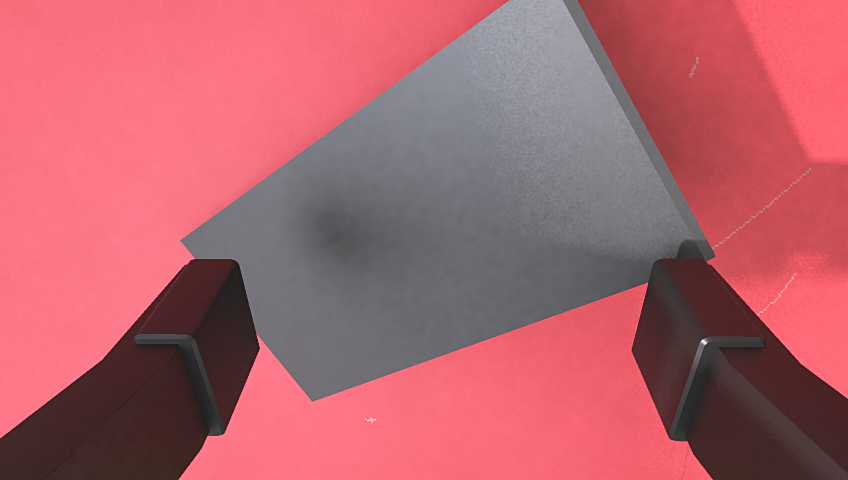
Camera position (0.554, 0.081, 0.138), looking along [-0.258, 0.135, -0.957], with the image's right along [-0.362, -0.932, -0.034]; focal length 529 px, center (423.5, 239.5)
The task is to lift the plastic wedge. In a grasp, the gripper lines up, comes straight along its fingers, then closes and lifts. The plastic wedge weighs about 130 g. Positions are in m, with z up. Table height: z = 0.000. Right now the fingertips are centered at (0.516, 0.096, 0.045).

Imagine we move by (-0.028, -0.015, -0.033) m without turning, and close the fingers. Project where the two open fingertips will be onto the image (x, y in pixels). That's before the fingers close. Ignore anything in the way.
(393, 328) and (679, 329)

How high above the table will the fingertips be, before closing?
0.012 m

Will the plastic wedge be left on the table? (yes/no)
yes
